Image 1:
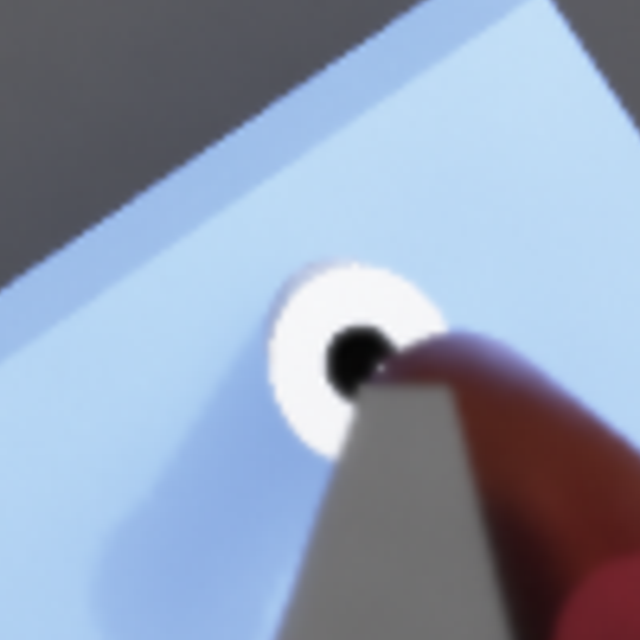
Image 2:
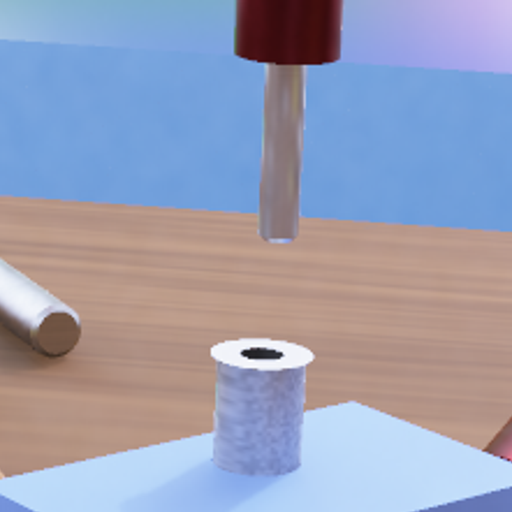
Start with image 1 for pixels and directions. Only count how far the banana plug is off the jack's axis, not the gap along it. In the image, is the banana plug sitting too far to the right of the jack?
Yes
